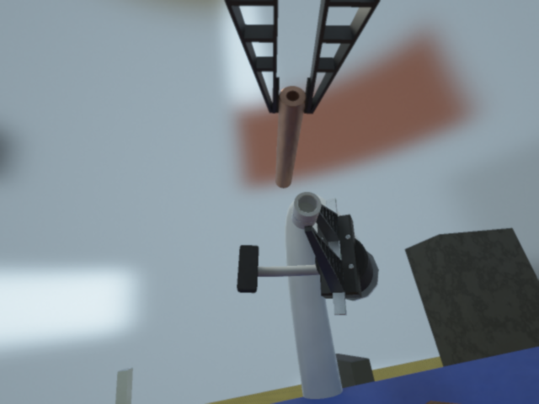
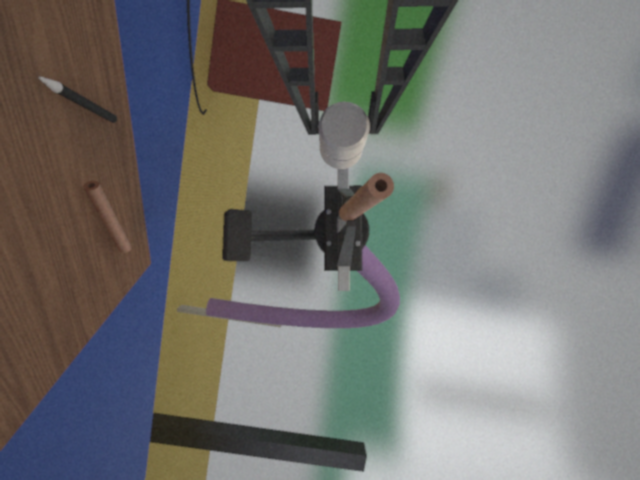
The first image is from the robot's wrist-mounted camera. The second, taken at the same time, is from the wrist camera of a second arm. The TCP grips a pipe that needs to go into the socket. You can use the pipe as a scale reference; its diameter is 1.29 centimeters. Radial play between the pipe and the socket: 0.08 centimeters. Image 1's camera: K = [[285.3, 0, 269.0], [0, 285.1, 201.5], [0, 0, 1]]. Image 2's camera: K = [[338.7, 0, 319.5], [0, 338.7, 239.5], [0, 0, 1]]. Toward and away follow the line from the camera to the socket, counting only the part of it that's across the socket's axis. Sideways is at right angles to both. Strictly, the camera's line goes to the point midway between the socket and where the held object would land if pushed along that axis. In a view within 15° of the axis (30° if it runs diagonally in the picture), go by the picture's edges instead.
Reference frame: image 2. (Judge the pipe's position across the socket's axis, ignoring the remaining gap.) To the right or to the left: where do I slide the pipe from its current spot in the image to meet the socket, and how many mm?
To the left, 24.6 mm
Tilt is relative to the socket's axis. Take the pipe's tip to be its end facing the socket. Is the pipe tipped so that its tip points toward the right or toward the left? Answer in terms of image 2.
Its tip points toward the right.
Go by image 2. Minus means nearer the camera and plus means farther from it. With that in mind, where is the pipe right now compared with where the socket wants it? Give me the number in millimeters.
-10.3 mm
